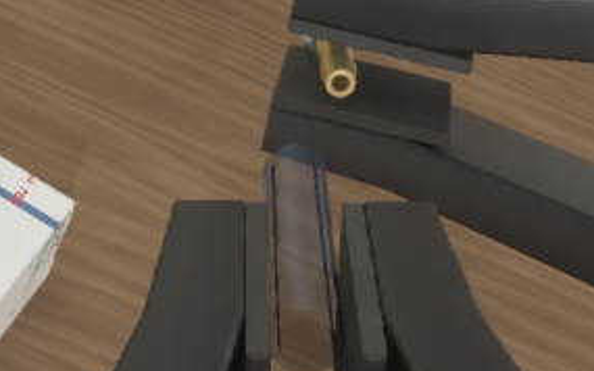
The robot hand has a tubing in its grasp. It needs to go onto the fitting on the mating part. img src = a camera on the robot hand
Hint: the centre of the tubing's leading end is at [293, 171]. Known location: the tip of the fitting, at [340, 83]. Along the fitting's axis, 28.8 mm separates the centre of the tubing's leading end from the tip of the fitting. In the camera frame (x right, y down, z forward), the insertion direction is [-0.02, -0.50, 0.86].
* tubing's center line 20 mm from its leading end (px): [299, 245]
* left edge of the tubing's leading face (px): [262, 174]
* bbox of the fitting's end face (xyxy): [326, 69, 355, 96]
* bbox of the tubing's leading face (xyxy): [262, 143, 325, 198]
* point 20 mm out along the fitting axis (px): [349, 138]
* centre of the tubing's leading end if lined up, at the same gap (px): [354, 166]
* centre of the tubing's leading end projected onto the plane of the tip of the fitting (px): [287, 87]

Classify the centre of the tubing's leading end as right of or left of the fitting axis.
left

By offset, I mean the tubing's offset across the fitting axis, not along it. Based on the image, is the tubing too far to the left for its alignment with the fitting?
Yes

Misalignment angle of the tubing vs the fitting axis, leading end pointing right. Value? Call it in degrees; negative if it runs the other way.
0
